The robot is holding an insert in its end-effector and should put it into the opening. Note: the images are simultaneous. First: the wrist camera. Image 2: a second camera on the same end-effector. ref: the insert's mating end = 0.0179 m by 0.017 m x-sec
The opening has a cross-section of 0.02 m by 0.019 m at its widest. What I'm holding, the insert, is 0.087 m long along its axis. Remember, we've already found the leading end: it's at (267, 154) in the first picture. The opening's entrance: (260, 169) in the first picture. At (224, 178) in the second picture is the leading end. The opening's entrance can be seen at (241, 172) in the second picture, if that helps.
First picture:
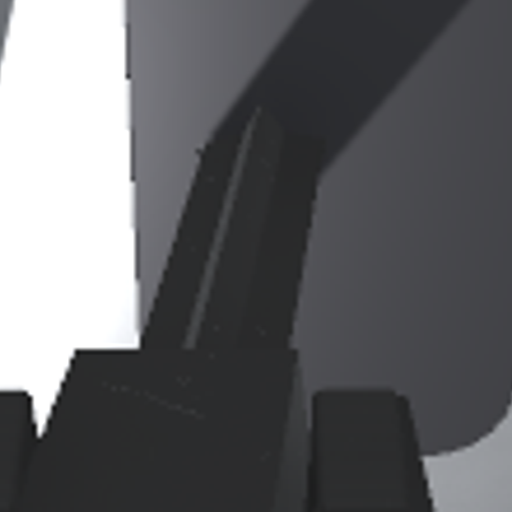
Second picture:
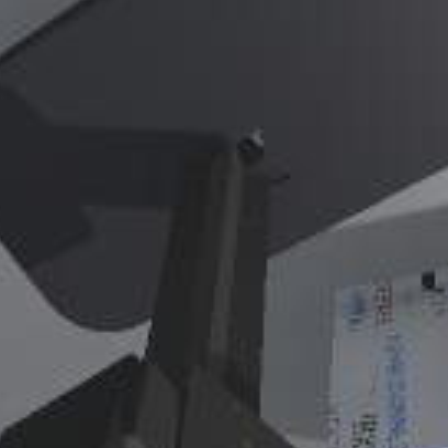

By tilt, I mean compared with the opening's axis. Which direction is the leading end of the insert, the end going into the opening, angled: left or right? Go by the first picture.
right
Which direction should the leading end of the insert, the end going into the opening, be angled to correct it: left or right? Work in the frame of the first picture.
left
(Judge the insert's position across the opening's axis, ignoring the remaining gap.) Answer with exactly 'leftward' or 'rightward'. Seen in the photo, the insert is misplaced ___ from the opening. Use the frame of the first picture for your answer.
rightward
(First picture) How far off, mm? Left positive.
-1 mm
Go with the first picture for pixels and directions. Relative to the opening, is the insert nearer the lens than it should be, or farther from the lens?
Nearer
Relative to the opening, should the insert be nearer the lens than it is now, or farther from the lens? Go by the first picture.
Farther
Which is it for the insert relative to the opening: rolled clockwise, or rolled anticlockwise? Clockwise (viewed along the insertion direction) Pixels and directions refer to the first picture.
Anticlockwise
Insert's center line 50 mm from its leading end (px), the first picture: (216, 367)
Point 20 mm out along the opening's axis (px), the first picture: (262, 243)
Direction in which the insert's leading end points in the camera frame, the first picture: [0.14, -0.58, 0.80]
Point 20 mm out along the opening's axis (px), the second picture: (225, 227)
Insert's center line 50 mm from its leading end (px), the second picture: (199, 382)
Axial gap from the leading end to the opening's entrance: 1 mm
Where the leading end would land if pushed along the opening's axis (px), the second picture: (225, 175)
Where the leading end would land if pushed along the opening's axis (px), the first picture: (267, 150)
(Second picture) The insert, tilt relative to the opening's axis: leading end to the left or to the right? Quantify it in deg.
Left, 6 deg
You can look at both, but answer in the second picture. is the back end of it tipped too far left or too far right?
right
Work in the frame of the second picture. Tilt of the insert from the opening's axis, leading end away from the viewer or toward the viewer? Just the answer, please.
Toward
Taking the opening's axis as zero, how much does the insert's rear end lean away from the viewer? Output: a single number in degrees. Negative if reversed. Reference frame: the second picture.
5
